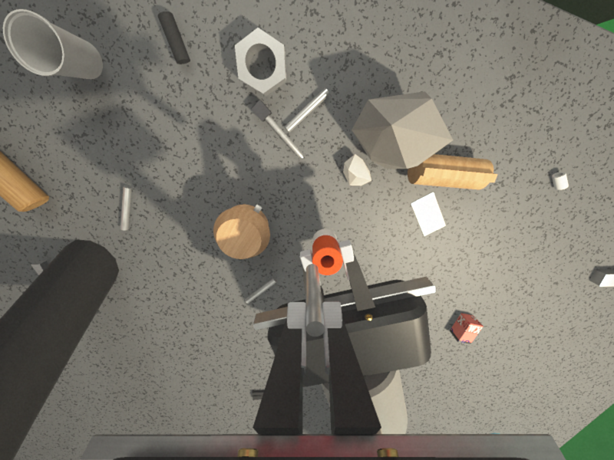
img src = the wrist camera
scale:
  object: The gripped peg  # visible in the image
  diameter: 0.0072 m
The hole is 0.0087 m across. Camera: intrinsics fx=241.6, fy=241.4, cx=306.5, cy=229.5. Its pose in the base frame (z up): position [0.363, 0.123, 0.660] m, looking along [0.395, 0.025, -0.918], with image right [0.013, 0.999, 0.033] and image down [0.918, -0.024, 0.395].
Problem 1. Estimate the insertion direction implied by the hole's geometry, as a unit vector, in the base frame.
[0.11, 0.06, -0.99]
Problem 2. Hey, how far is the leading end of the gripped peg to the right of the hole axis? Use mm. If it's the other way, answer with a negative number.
-9.4
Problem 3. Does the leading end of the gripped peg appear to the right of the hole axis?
No
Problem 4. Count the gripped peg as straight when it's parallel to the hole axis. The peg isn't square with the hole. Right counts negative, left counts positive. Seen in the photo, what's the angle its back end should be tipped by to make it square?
2°
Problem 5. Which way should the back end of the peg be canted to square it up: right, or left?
It should be canted left.
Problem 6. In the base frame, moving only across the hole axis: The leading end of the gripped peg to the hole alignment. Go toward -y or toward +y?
+y
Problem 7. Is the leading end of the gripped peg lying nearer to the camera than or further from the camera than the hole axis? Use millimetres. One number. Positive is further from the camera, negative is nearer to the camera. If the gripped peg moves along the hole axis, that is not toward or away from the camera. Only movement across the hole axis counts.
-0.8
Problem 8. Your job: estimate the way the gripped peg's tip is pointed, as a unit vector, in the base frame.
[0.09, 0.03, -1.00]
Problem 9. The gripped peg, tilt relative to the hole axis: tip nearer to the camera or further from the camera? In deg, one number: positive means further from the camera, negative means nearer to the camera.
-1
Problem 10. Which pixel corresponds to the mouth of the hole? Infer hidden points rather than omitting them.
[327, 261]
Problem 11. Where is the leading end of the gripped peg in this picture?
[312, 269]
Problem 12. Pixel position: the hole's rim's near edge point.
[327, 255]
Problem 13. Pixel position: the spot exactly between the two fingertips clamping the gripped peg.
[314, 306]
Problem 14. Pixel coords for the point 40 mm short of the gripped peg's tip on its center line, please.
[314, 314]
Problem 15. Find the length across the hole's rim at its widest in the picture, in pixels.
14 px
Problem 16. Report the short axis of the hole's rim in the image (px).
13 px
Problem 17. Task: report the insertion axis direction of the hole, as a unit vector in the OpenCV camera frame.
[0.03, -0.29, 0.96]
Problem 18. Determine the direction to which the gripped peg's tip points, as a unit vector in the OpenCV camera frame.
[-0.01, -0.31, 0.95]
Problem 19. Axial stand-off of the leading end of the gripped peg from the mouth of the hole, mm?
11.3 mm
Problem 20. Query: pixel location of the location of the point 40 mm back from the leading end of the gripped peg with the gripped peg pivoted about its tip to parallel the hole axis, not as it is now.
[311, 312]
